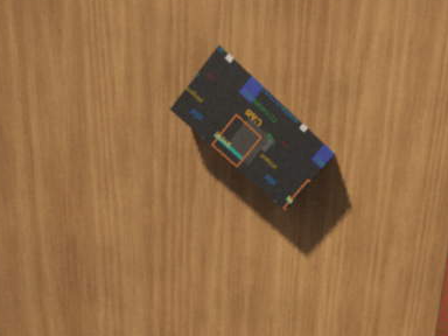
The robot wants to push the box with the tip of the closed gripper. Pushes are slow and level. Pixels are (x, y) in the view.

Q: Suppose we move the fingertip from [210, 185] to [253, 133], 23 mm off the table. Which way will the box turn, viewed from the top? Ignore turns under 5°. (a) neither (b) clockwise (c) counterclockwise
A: a
